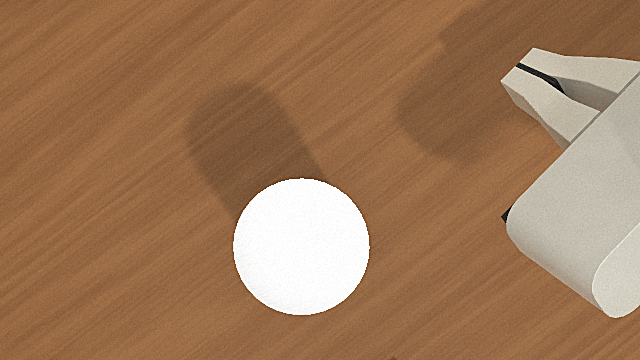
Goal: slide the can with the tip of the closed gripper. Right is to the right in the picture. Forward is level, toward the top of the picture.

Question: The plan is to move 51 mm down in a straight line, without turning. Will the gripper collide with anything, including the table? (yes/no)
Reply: no
